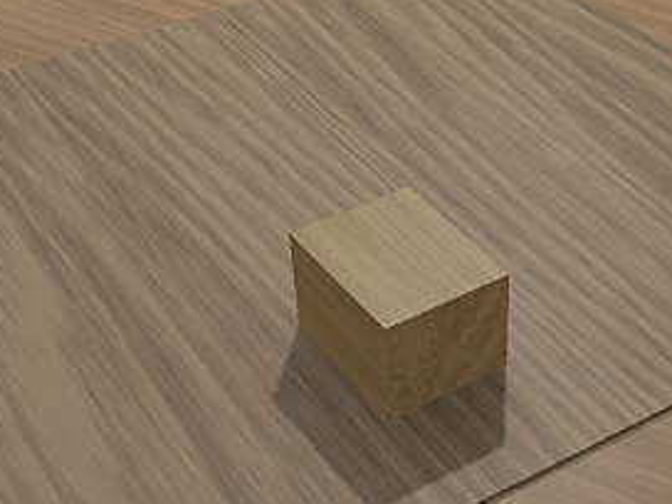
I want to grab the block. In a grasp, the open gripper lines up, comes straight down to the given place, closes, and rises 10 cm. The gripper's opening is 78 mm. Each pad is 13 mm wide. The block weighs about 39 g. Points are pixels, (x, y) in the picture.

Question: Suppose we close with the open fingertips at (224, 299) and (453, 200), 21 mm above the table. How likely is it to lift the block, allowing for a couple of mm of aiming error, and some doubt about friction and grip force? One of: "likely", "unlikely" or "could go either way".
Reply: likely
